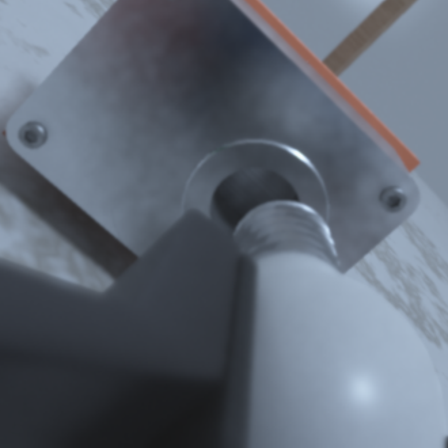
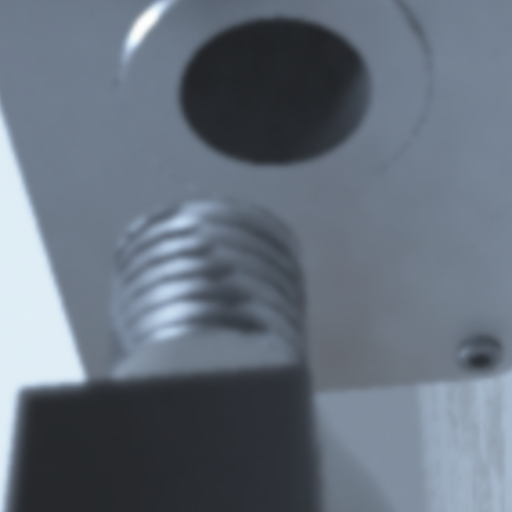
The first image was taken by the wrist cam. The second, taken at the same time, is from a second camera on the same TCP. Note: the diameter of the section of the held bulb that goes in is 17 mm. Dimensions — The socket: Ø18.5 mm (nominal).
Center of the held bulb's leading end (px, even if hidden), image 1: (281, 243)
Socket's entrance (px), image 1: (255, 210)
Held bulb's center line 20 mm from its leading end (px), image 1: (290, 319)
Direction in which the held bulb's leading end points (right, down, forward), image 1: [-0.04, -0.32, 0.95]
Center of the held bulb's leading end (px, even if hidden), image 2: (209, 264)
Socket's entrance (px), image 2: (275, 95)
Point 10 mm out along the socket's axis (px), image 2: (277, 170)
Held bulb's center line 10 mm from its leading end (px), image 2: (208, 346)
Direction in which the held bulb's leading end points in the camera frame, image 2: [0.00, -0.78, 0.62]
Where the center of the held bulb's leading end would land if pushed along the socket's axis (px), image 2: (209, 92)
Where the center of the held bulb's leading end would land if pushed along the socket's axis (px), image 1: (280, 194)
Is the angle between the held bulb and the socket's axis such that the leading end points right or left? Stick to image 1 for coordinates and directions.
Left
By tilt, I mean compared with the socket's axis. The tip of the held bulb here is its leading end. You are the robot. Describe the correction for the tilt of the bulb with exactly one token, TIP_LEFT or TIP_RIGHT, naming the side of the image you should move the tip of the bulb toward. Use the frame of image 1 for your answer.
TIP_RIGHT
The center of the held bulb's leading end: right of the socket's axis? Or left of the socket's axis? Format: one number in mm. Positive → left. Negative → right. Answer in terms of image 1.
-5.0
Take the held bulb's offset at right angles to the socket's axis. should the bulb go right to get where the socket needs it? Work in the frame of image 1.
no
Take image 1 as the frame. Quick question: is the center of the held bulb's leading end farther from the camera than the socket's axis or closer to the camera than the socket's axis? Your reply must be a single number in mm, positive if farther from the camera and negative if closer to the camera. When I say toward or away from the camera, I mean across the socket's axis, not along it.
-3.8
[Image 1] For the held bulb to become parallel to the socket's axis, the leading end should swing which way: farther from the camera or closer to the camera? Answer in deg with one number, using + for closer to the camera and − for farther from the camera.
-4
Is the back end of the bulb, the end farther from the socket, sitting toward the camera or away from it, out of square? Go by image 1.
Away from it
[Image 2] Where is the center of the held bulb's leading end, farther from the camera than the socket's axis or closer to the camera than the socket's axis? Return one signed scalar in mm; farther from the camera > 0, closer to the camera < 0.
-0.5
